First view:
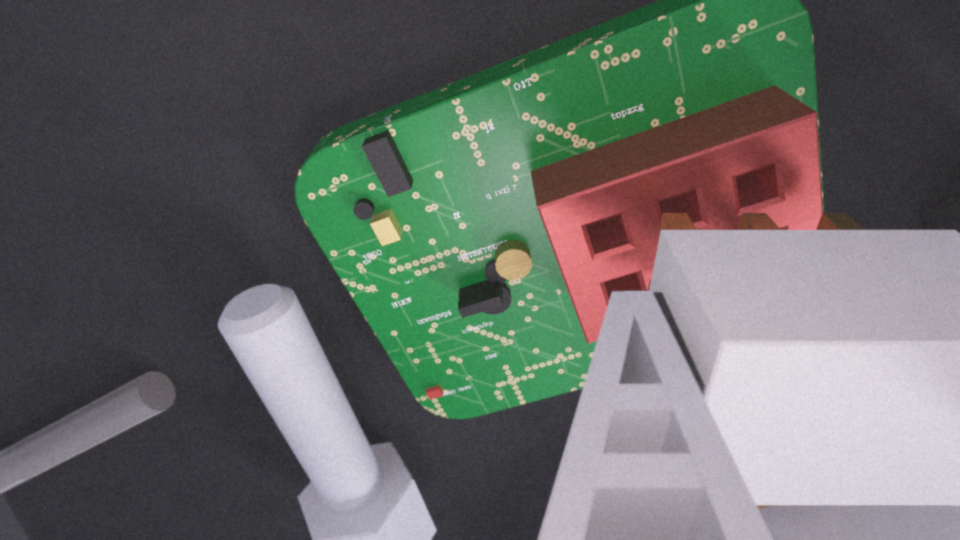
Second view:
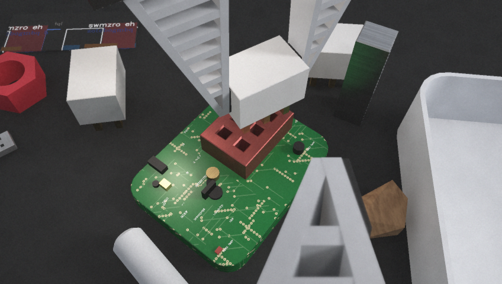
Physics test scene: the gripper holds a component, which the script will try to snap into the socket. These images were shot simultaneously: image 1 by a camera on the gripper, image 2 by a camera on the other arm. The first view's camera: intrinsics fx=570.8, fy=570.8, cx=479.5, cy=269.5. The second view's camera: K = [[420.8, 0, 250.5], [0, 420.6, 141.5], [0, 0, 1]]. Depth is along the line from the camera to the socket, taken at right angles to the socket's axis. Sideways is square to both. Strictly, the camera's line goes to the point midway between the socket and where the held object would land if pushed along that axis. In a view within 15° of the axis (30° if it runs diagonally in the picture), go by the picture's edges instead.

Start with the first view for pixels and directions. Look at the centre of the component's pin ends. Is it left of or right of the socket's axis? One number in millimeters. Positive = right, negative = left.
5.6

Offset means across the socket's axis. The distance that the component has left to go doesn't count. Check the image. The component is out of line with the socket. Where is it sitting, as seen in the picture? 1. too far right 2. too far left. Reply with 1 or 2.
1

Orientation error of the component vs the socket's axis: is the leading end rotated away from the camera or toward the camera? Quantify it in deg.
0 degrees

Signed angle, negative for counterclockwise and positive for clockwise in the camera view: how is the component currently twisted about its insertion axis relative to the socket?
21°

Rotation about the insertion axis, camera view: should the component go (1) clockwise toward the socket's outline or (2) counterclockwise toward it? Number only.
2

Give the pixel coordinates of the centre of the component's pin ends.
(741, 257)

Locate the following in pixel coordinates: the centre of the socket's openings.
(688, 243)

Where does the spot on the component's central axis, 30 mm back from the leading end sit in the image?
(842, 395)

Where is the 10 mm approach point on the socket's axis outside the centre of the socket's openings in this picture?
(708, 277)

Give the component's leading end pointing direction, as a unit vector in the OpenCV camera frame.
[0.00, -0.54, 0.84]

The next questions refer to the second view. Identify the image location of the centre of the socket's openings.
(247, 123)

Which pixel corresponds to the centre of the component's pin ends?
(258, 112)

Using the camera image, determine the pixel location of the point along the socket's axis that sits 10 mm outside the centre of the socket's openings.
(247, 112)

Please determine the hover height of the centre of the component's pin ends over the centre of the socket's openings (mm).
4.6 mm

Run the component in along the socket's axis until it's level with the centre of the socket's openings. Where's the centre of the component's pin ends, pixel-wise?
(258, 117)

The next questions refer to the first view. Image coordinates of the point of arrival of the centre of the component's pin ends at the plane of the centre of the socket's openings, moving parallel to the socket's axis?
(730, 242)
